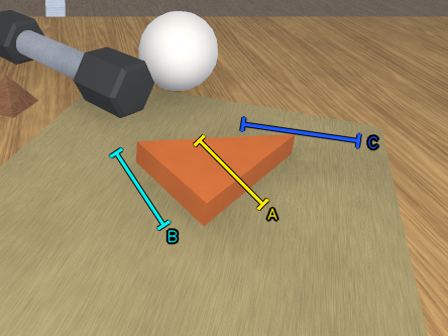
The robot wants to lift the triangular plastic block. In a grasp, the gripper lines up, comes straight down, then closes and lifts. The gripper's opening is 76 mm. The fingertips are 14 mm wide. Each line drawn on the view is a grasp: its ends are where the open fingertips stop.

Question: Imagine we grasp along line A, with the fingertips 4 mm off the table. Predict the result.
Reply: It's held firmly, and lifts cleanly.
